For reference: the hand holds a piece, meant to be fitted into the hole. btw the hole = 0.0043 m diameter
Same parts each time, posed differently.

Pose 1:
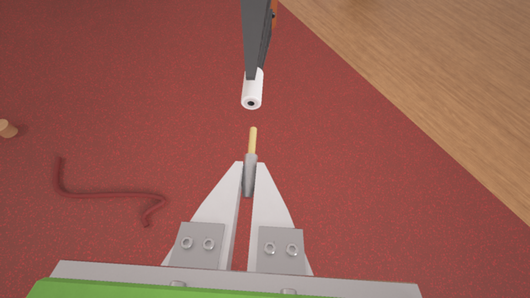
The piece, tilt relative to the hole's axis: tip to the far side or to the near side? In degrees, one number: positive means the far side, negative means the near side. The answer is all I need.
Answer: 0

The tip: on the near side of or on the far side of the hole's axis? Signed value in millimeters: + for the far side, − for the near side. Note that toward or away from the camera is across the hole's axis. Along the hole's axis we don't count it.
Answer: 4

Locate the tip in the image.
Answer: (253, 128)

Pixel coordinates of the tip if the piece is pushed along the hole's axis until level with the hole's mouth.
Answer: (255, 108)

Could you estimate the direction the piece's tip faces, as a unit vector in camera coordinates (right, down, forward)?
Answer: [0.06, -0.89, 0.45]

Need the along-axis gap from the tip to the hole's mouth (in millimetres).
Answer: 14 mm

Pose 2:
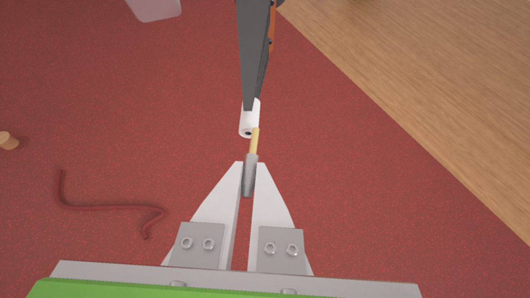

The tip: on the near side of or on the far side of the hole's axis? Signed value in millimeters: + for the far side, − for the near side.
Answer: -9

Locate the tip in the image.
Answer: (256, 128)

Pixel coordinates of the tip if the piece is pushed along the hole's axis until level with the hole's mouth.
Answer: (256, 125)

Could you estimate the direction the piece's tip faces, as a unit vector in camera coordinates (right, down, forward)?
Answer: [0.11, -0.89, 0.45]

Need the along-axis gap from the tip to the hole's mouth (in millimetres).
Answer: 2 mm
